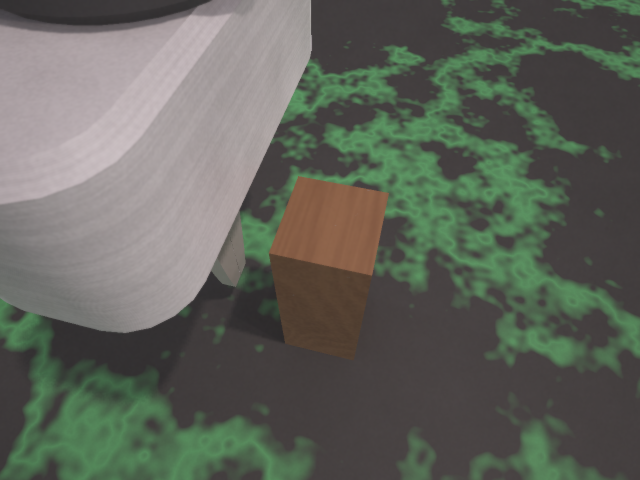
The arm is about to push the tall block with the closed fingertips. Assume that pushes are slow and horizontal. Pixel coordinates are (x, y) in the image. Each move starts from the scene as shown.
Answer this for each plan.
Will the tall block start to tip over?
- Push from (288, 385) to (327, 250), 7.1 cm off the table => Yes
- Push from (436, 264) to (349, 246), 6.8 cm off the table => Yes
